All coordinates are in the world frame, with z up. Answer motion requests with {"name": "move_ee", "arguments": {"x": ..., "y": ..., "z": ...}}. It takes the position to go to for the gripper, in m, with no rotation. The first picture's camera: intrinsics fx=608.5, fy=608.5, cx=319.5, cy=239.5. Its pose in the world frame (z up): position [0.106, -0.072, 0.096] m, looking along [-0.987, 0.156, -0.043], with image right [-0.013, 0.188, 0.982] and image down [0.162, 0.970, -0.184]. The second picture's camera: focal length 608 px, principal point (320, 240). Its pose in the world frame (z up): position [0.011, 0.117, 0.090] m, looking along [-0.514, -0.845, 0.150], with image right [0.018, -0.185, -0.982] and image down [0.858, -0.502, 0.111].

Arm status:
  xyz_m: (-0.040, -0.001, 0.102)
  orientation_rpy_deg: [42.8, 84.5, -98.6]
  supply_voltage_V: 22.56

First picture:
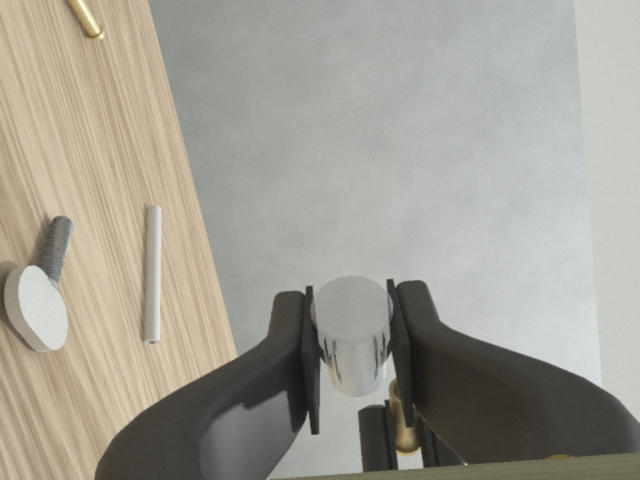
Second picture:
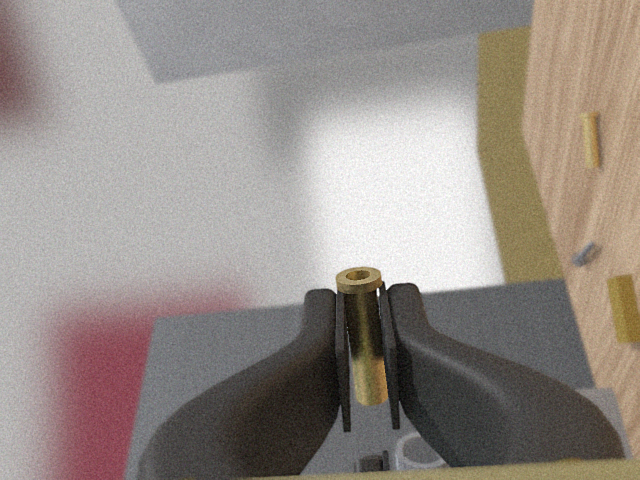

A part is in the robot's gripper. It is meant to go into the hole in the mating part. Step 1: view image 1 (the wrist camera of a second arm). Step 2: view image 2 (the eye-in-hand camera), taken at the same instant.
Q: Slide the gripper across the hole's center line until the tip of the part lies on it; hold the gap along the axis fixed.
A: {"name": "move_ee", "arguments": {"x": -0.039, "y": -0.001, "z": 0.092}}
